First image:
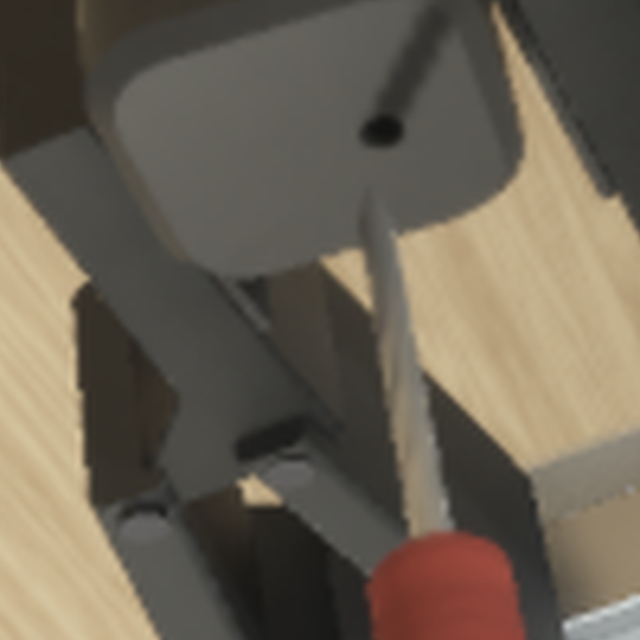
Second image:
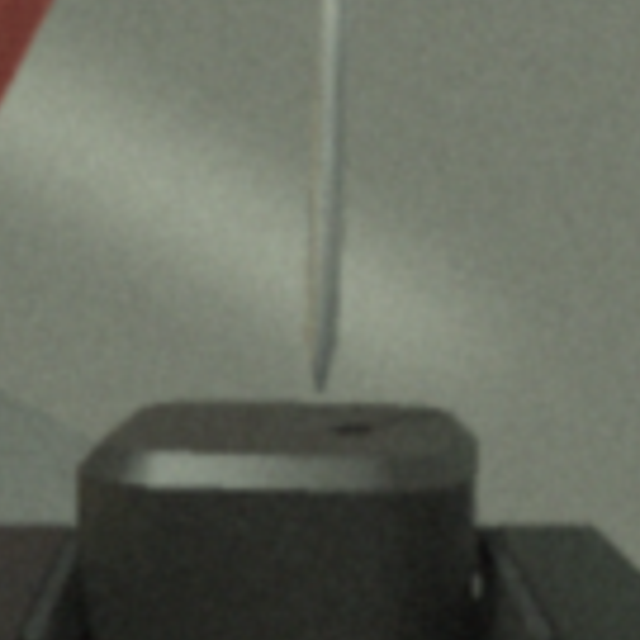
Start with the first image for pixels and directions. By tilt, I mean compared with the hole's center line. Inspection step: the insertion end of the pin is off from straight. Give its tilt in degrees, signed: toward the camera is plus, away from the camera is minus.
-6°
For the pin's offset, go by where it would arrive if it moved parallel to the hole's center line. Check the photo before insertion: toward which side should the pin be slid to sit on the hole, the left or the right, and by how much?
The right, 2 mm
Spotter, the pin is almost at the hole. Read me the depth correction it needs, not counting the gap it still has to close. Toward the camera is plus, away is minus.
+2 mm
